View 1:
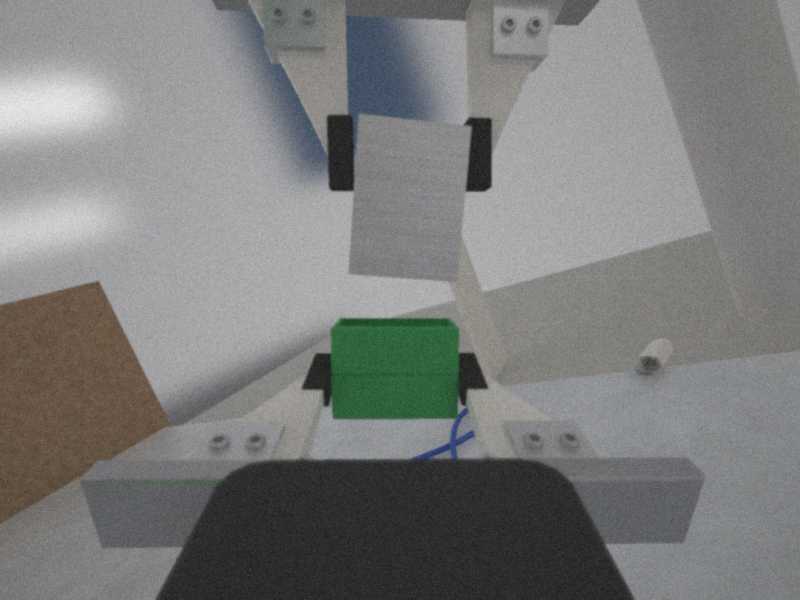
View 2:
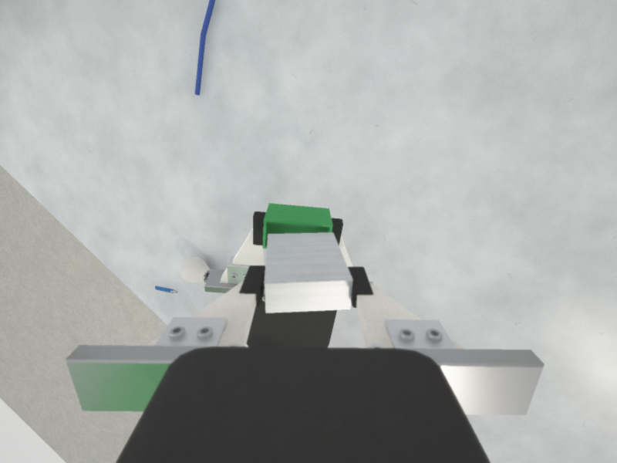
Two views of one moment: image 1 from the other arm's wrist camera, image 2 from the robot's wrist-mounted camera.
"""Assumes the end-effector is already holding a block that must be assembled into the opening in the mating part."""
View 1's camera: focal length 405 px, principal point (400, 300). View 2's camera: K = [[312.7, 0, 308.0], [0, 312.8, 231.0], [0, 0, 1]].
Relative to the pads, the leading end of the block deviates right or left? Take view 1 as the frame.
Left
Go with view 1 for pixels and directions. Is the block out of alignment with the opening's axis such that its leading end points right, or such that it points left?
Left
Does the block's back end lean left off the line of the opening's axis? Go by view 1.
No
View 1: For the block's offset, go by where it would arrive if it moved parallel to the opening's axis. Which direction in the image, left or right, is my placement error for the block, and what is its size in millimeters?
Right, 2.0 mm
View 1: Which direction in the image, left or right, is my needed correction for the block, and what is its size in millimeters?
Left, 2.0 mm
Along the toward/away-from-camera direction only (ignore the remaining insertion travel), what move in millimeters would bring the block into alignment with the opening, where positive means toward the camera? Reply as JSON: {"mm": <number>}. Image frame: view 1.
{"mm": 2.1}
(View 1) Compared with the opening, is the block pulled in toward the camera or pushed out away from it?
Pushed out
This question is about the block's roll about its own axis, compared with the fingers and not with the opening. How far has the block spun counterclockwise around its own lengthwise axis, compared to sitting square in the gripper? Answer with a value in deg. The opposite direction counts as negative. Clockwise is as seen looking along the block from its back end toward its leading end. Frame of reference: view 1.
0
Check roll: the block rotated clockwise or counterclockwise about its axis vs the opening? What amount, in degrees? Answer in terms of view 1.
Counterclockwise, 5 degrees
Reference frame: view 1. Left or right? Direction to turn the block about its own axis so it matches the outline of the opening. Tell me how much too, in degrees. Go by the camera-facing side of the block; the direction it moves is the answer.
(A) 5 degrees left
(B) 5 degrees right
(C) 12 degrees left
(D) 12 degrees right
A
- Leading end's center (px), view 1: (401, 277)
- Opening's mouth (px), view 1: (395, 322)
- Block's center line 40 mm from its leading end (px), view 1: (411, 147)
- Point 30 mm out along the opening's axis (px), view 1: (395, 226)
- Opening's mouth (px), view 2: (297, 237)
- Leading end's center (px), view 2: (300, 245)
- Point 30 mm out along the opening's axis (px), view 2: (295, 263)
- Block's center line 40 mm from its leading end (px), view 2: (307, 288)
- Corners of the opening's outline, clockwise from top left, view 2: (266, 221), (330, 227), (326, 251), (265, 246)
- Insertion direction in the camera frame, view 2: [-0.01, -0.40, 0.92]
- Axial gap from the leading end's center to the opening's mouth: 14.2 mm
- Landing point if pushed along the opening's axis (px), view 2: (301, 233)
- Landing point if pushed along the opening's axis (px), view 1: (401, 321)
